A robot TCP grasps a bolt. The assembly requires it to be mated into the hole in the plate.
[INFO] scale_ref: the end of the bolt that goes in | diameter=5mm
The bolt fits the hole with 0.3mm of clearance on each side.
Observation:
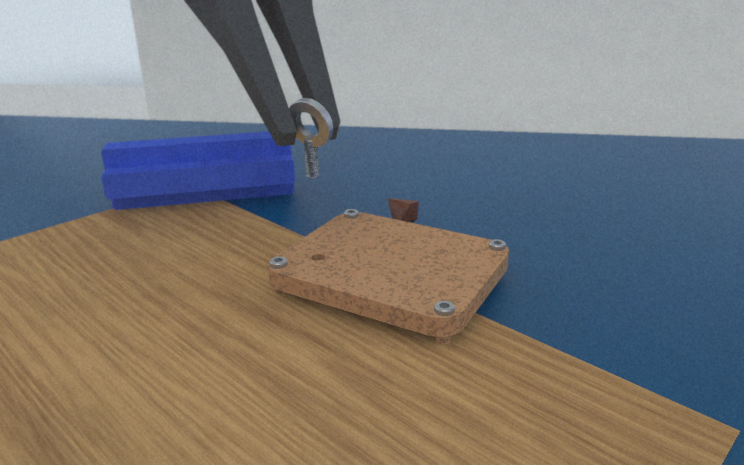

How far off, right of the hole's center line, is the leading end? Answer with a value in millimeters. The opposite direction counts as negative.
0

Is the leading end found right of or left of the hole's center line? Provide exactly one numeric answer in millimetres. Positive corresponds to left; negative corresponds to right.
0

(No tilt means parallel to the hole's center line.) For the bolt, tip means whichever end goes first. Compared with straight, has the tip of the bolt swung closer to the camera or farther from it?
farther

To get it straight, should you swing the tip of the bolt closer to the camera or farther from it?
closer

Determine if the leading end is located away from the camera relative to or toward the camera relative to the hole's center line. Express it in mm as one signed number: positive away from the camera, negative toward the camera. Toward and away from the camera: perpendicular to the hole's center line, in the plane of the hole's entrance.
11

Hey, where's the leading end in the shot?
(312, 174)

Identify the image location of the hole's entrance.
(317, 256)

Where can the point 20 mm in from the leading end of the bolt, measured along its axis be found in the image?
(310, 128)

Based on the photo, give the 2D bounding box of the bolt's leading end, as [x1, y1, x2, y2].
[305, 170, 318, 178]

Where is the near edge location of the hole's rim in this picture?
(318, 260)

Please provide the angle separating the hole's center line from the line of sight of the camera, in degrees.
62.9

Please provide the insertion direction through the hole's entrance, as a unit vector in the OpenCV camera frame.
[0.01, 0.91, 0.41]

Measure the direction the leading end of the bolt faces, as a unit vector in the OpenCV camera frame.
[-0.03, 0.77, 0.64]

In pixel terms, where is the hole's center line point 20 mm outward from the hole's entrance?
(315, 208)

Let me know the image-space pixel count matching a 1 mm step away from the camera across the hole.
1.2

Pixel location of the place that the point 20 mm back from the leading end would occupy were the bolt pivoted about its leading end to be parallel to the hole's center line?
(309, 122)

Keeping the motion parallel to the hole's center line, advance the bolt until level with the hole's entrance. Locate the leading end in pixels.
(316, 244)
